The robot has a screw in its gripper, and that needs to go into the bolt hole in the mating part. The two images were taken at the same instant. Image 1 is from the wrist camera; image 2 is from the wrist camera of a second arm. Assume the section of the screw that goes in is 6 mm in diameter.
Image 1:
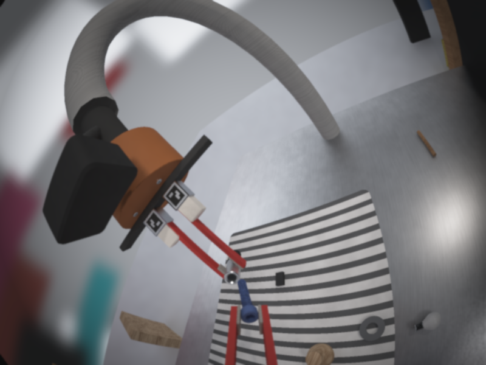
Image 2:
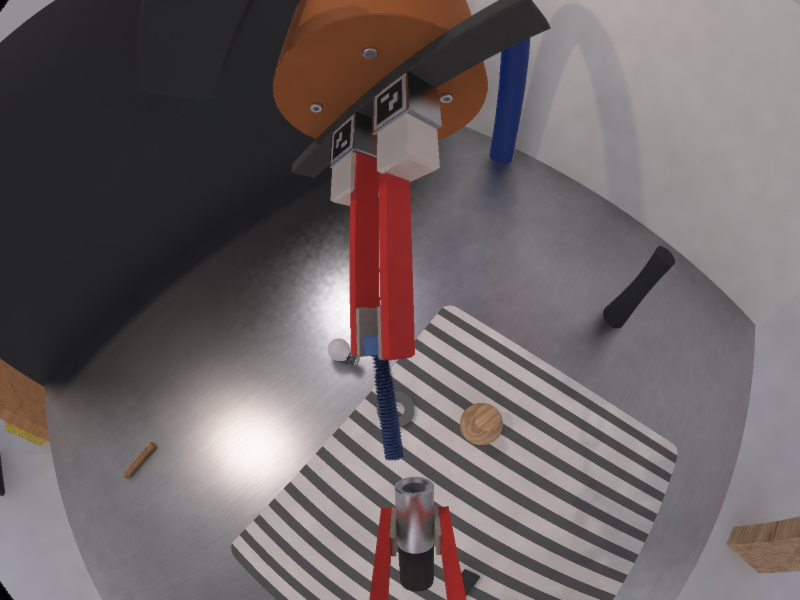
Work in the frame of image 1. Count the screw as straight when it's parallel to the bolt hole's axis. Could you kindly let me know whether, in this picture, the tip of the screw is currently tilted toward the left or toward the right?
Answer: The tip is tilted toward the left.
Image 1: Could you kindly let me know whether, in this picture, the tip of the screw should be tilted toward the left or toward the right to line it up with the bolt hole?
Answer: The tip should be tilted toward the right.
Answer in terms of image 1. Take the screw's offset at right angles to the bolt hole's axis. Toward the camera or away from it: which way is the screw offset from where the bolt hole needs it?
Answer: Toward
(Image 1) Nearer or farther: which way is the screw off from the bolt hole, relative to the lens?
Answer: Nearer
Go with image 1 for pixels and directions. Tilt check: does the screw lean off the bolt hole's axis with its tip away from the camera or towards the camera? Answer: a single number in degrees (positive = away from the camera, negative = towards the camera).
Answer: 1.2
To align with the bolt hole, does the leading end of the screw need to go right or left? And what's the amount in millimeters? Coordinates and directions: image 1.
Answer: left, 7.0 mm
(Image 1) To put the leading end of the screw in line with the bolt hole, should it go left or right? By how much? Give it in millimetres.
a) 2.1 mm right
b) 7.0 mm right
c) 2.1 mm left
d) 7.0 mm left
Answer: d
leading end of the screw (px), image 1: (241, 282)
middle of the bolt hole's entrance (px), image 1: (231, 278)
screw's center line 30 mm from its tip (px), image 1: (248, 309)
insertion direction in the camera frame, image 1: [-0.02, -0.02, 1.00]
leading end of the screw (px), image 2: (394, 457)
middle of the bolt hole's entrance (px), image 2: (414, 485)
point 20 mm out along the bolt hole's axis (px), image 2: (412, 424)
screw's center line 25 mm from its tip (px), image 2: (383, 377)
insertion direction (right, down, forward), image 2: [0.03, 1.00, -0.08]
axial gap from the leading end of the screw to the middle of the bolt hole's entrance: 7.5 mm
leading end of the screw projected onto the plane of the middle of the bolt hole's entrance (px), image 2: (395, 478)
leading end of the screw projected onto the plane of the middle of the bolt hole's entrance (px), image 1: (241, 277)
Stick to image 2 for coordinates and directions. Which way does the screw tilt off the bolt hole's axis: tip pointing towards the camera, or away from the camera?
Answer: towards
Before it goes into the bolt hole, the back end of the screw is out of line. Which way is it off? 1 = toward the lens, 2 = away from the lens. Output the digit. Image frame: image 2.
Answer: 2
